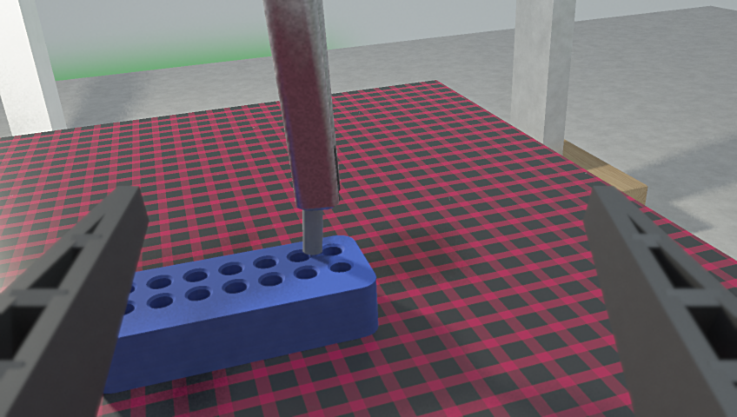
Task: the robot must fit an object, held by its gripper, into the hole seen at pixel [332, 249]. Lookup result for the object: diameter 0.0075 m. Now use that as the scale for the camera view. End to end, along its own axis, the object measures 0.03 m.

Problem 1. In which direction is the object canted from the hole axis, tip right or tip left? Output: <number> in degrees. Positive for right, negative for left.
-5

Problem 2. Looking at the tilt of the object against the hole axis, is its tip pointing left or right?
Left

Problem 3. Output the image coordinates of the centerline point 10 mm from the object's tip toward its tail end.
[312, 226]

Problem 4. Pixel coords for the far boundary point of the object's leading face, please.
[312, 245]

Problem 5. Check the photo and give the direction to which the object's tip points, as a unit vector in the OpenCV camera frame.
[-0.03, 0.92, 0.40]

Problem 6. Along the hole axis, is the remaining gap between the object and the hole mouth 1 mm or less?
Yes

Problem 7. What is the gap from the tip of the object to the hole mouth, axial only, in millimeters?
0.5

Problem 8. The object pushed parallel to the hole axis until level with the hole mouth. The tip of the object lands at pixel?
[312, 251]

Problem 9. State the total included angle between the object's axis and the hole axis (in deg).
5
